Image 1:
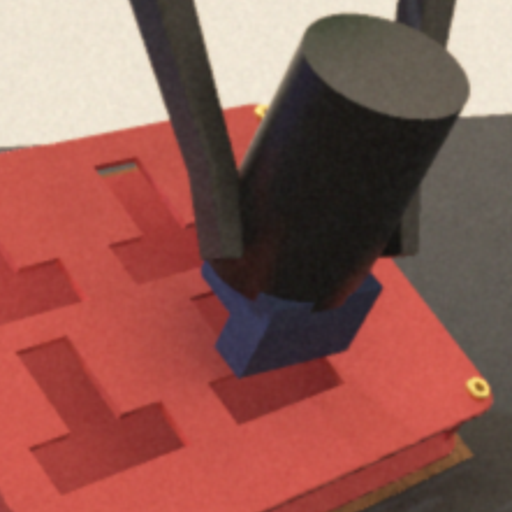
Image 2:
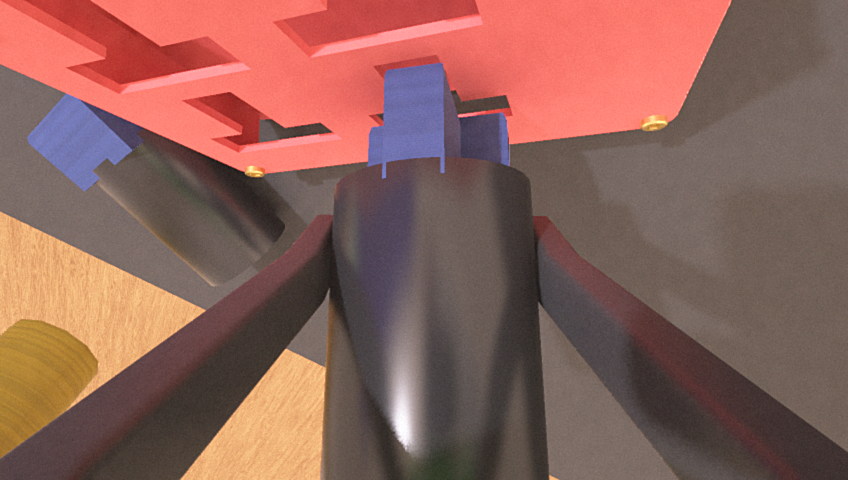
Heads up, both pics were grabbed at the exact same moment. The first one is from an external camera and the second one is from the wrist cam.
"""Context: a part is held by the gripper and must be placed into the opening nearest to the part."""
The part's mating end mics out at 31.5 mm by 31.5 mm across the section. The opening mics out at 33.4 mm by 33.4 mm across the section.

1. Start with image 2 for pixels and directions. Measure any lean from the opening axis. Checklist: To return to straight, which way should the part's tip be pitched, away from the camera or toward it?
The tip should be pitched 6° toward the camera.
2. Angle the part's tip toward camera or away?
toward
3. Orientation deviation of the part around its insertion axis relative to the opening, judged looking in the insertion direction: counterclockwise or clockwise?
clockwise
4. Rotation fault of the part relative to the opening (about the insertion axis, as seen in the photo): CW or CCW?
CW
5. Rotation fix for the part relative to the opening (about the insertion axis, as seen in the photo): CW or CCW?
CCW
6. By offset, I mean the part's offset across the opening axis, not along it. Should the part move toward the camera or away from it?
away
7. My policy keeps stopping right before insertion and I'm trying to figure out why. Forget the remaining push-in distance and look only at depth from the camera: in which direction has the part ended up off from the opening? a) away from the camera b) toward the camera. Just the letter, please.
b
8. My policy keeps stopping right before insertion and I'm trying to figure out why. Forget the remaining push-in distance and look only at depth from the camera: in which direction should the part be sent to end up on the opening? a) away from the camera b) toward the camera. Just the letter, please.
a
